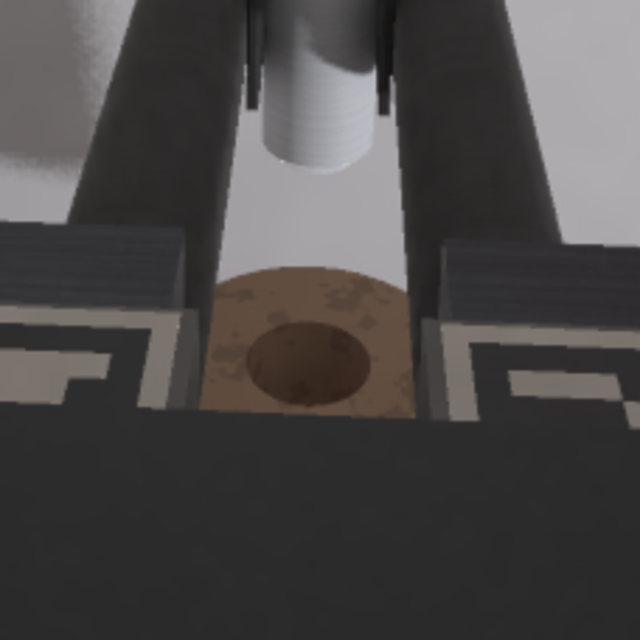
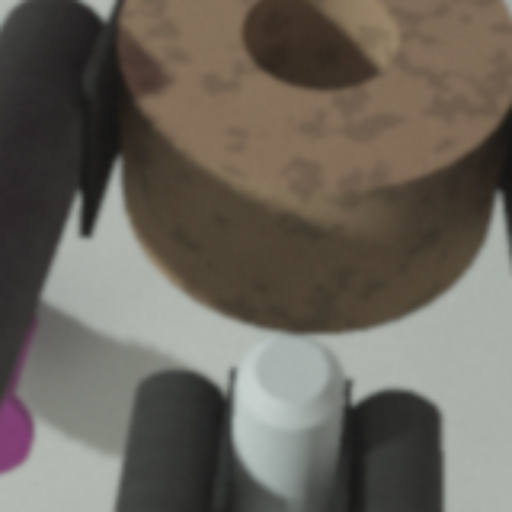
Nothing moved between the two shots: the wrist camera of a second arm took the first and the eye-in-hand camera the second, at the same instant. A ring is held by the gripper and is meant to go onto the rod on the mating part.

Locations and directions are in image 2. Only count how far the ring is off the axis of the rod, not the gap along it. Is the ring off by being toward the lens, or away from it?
Away from the lens, 2.1 mm.
